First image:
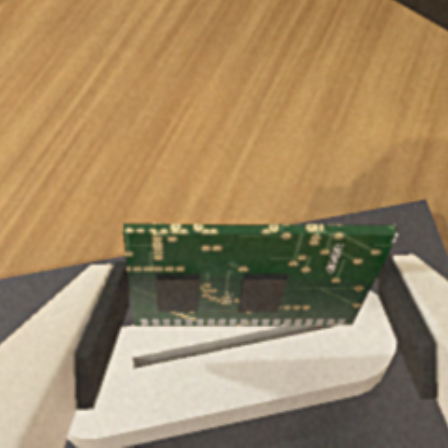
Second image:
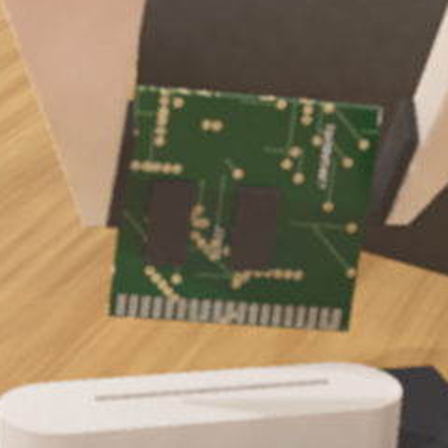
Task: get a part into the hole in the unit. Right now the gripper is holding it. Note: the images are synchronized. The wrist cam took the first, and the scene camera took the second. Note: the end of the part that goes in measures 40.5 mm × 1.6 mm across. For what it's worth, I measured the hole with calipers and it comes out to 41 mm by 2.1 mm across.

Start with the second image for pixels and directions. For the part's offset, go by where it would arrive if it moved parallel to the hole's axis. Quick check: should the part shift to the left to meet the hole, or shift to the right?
It should shift to the left.
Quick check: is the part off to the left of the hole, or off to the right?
It's off to the right.
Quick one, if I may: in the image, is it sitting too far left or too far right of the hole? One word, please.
right
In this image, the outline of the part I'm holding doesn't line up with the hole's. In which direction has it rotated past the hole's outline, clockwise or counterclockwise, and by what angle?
Clockwise, 10°.
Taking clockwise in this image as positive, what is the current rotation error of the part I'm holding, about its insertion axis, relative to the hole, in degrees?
+10°
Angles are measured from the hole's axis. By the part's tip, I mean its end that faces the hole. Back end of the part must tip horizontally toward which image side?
Left
